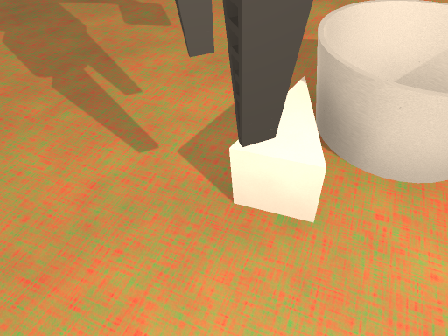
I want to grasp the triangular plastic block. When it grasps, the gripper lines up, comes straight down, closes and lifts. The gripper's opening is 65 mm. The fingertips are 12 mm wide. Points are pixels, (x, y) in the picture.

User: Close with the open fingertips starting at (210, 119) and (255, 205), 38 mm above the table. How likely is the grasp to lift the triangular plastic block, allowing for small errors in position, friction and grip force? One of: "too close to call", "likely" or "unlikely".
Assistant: too close to call
